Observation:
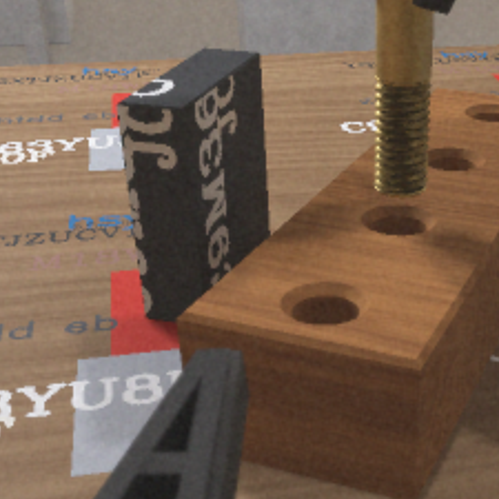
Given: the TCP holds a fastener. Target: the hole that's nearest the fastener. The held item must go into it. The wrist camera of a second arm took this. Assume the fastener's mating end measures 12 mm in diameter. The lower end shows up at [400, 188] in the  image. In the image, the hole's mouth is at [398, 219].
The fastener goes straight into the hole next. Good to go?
Yes. It's lined up and straight, so guide it straight in.
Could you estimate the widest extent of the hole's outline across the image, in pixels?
58
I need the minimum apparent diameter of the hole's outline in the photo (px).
23
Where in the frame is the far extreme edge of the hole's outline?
[399, 208]
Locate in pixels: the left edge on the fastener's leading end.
[374, 187]
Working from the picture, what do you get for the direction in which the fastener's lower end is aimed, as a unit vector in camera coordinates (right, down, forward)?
[-0.02, 0.84, 0.54]
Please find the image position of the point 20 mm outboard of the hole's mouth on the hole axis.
[400, 133]
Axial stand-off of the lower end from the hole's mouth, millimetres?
7 mm
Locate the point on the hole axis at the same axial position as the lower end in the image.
[399, 189]
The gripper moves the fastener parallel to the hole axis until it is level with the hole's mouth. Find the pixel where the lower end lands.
[399, 219]
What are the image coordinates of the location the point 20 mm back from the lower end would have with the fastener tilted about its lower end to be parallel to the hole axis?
[402, 98]
